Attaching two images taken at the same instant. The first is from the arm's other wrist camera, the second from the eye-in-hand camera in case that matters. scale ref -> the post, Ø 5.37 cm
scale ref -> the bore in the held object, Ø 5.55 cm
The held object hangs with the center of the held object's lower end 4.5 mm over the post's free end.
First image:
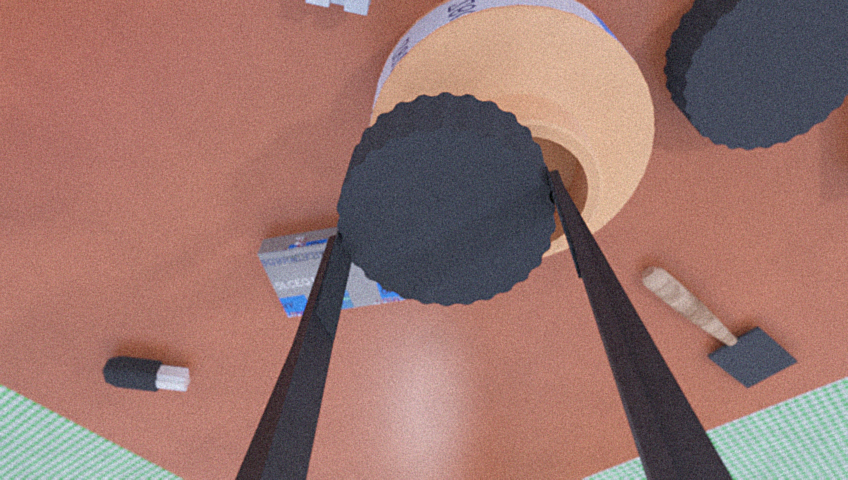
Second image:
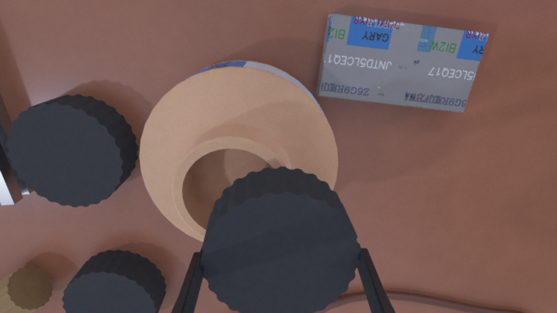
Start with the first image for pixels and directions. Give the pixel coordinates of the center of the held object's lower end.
(446, 185)
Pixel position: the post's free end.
(518, 198)
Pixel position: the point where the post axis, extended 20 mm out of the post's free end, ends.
(526, 235)
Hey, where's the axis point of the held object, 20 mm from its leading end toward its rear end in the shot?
(445, 223)
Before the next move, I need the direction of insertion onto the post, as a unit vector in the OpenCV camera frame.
[0.01, -0.60, 0.80]
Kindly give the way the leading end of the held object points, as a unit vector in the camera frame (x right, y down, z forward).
[0.06, -0.61, 0.79]
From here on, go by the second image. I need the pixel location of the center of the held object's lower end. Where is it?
(278, 229)
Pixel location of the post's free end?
(232, 195)
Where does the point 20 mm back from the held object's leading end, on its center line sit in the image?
(281, 259)
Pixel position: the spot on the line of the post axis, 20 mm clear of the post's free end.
(226, 220)
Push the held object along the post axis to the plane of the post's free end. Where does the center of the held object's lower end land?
(278, 223)
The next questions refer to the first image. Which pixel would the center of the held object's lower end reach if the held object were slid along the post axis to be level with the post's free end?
(446, 177)
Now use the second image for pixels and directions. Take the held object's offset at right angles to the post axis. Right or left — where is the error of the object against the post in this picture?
Right
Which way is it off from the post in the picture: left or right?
Right
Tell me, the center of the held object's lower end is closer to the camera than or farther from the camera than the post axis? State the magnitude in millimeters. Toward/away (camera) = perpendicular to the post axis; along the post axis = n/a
farther, 12 mm
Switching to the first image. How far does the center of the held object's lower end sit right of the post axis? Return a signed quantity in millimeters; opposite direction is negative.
-22
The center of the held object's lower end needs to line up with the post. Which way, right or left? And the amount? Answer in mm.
right, 22 mm
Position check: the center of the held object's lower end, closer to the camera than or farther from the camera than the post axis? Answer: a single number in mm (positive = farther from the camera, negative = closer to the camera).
-11
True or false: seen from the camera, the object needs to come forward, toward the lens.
False
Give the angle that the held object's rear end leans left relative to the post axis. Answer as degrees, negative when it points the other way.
2.7
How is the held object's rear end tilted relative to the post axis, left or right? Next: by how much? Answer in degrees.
left, 2.7°
